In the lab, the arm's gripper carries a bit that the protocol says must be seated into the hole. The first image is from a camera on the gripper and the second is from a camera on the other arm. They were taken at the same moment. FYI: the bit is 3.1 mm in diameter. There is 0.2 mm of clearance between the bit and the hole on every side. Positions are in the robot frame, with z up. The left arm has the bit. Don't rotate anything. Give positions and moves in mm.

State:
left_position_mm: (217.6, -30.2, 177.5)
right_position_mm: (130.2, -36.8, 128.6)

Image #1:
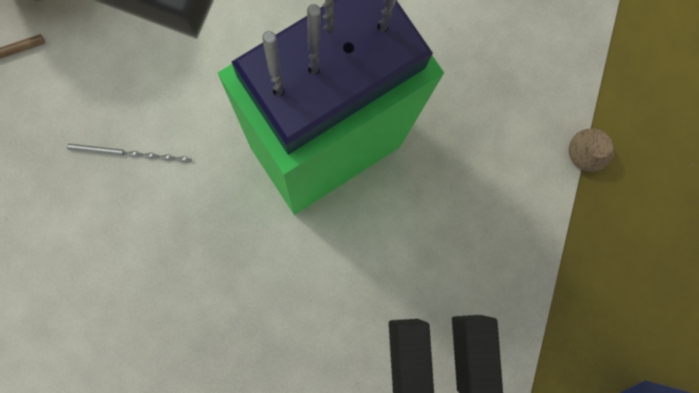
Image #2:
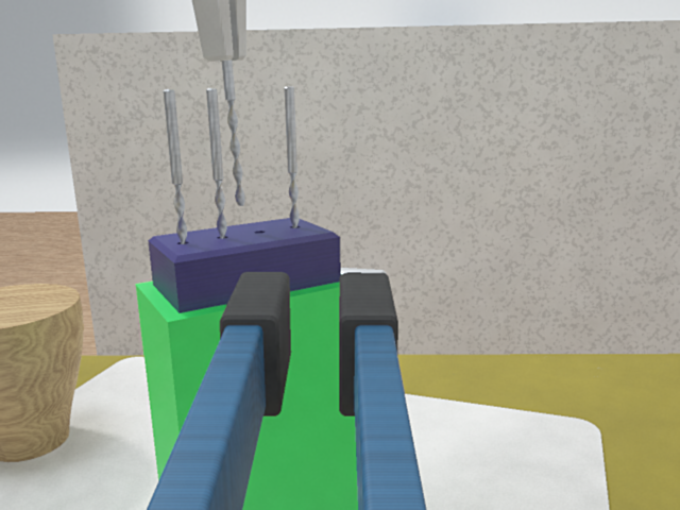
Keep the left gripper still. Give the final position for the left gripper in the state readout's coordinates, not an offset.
(217.6, -30.2, 177.5)
